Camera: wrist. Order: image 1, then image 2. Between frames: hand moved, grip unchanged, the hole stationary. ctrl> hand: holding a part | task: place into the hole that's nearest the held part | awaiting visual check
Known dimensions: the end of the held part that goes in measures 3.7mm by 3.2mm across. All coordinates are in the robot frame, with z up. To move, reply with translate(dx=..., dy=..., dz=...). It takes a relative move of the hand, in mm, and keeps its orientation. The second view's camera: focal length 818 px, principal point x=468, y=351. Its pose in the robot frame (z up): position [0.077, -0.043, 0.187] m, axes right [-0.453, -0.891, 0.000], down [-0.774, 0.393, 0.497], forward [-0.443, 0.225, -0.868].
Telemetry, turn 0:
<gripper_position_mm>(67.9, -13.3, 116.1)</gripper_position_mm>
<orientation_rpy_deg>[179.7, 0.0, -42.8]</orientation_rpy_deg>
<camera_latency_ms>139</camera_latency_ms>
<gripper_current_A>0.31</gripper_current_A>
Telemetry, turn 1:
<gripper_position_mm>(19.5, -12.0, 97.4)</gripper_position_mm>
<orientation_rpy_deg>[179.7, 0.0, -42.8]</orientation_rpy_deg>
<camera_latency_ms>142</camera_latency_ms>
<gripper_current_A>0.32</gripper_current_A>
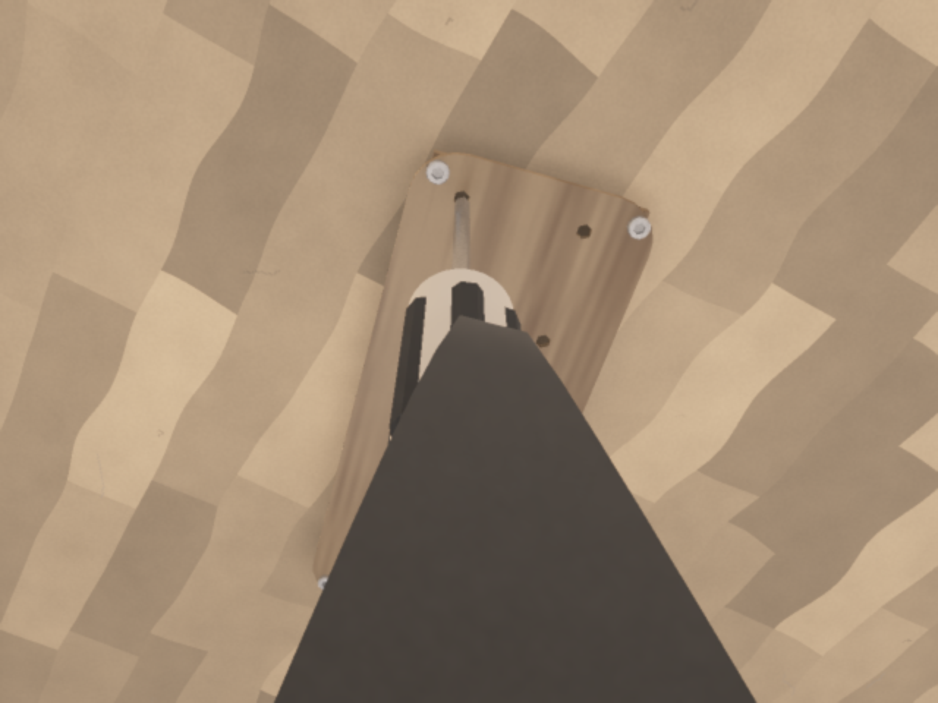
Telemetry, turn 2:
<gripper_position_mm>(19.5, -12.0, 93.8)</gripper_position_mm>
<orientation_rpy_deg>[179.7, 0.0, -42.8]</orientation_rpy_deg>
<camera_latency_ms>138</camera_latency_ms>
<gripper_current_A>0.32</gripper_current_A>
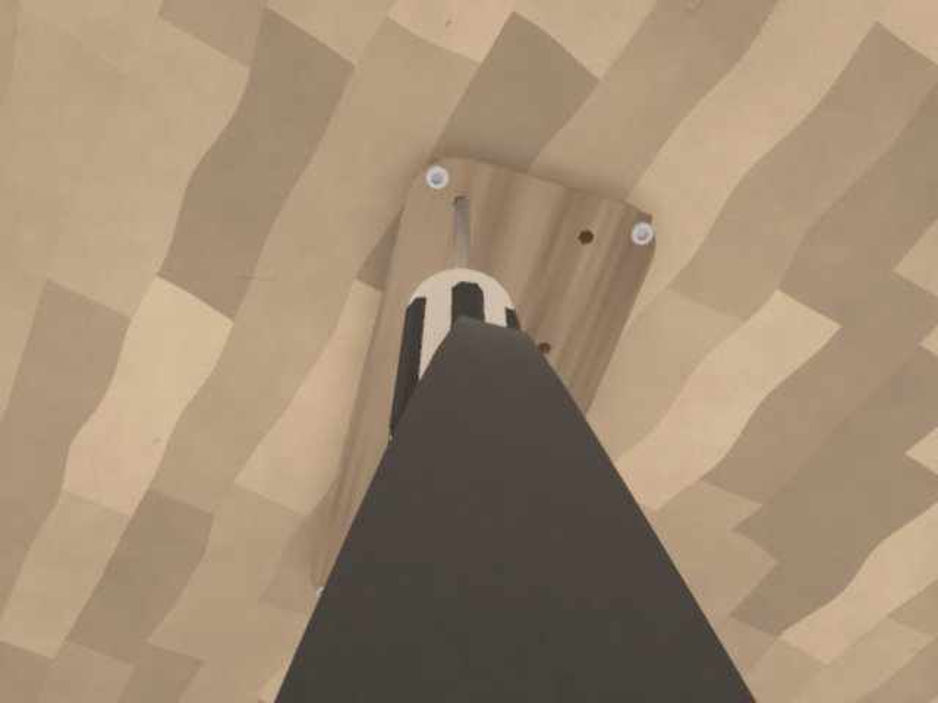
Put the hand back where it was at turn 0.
translate(dx=48.4, dy=-1.3, dz=22.3)
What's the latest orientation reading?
[179.7, 0.0, -42.8]
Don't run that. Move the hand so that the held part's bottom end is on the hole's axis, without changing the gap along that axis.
translate(dx=0.1, dy=0.1, dz=0.0)
